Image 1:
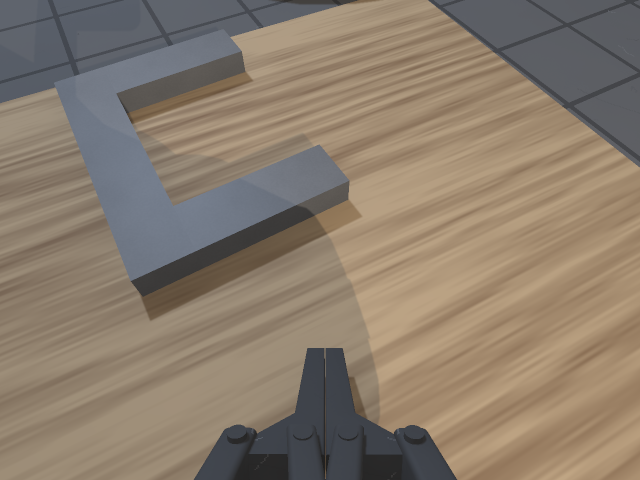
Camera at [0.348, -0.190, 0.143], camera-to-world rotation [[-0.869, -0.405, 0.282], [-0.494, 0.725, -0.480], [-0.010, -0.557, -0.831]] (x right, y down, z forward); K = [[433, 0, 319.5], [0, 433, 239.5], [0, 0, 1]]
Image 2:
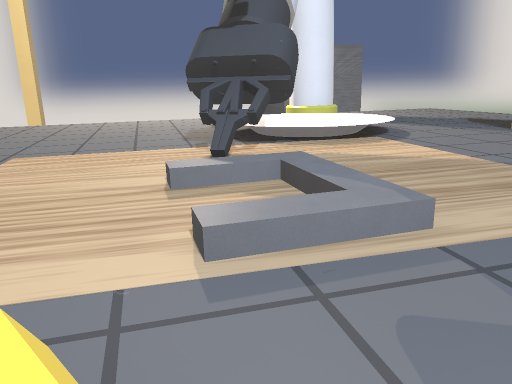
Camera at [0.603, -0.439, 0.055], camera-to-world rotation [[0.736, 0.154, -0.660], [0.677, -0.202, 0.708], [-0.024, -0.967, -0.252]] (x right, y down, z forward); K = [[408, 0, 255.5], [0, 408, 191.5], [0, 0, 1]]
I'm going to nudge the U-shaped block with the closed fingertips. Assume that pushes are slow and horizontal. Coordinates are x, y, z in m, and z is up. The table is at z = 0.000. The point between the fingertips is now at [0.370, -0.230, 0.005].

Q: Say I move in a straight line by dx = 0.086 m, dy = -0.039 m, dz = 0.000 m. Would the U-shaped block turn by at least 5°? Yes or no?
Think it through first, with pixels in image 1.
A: The push goes from [325, 360] to [192, 182].
In image 1, it goes mostly up.
The center of mass is at [169, 145].
The push's line passes through the center of mass.
Pushing up, through the center of mass, slides it with almost no turn.
Answer: No
